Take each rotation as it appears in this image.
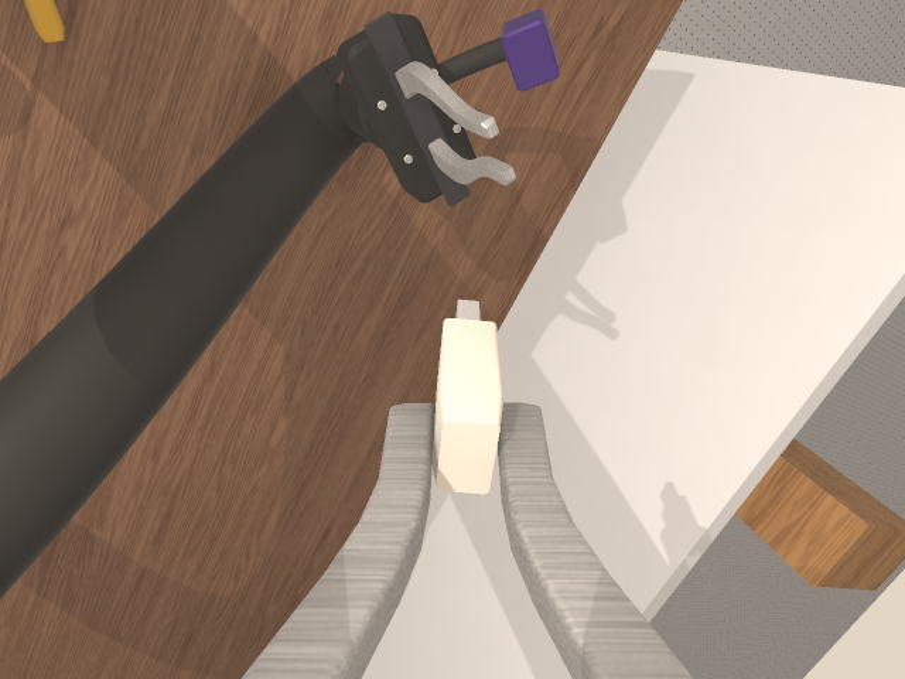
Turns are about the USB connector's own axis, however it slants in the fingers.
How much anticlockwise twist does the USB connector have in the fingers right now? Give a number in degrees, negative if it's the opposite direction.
-6
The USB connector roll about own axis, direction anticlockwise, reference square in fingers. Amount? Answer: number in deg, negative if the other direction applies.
-6
